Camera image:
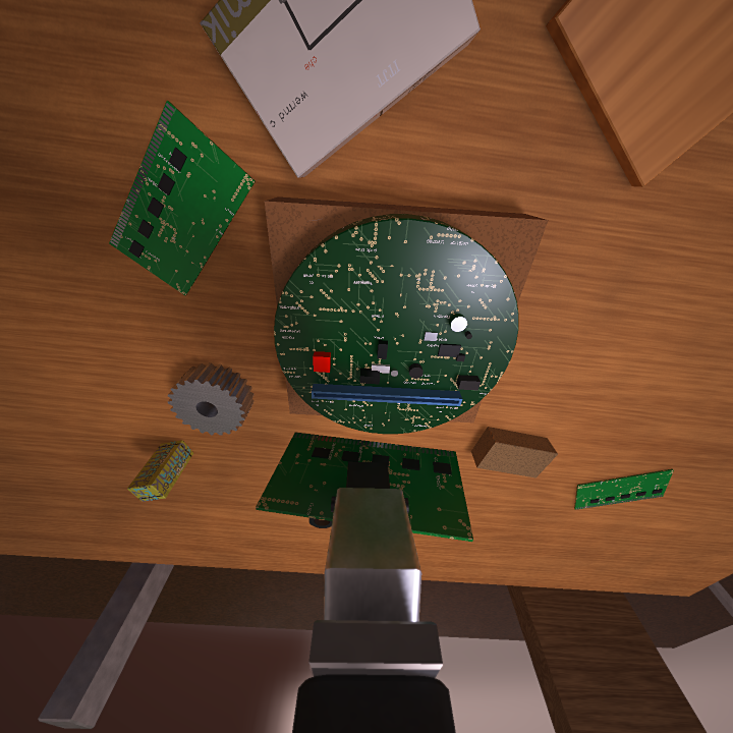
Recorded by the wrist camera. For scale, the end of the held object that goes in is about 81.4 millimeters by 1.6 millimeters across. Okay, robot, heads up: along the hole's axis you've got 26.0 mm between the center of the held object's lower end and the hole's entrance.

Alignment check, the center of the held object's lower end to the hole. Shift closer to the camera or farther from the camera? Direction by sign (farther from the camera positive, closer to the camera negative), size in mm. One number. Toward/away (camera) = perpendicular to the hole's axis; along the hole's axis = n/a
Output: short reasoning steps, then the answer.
Leading end at (373, 442), hole at (386, 398)
Gap along the axis ≈ 26.0 mm
Pushed straight in, it lands at (372, 407)
Its miss has a component of 8.2 px farther from the camera
Scale that way ≈ 1.32 px/mm
Offset = 8.2 / 1.32 = 6.2 mm
=> -6.2
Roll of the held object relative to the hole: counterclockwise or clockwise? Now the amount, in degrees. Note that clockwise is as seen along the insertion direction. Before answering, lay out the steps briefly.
Across its leading end, its midline runs from (298, 433) to (451, 451)
Matched to the hole, that would run from (298, 431) to (451, 453)
So it's rolled about 1° counterclockwise
=> Counterclockwise, 1°
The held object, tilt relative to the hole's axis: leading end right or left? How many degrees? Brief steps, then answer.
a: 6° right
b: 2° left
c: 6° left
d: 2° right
Leading end at (373, 442)
10 mm back along its center line: (371, 456)
If it were straight, that would be at (373, 458)
The difference has a component of 2.3 px left
At about 2.1 px/mm, that's 2.3 / 2.1 = 1.1 mm
Its tail end leans asin(1.1 / 10) = 6° that way, so its leading end points right
=> a
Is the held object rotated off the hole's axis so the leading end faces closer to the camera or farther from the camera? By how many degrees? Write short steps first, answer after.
Leading end at (373, 442)
10 mm back along its center line: (371, 456)
If it were straight, that would be at (373, 458)
The difference has a component of 1.7 px closer to the camera
At about 1.38 px/mm, that's 1.7 / 1.38 = 1.2 mm
Its tail end leans asin(1.2 / 10) = 7° that way, so its leading end points farther from the camera
=> Farther, 7°
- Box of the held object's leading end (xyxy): [298, 432, 451, 453]
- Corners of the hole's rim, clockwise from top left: (316, 393), (457, 400), (456, 403), (316, 396)
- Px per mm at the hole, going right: 1.8
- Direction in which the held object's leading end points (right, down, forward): [0.13, -0.45, 0.88]
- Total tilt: 10°
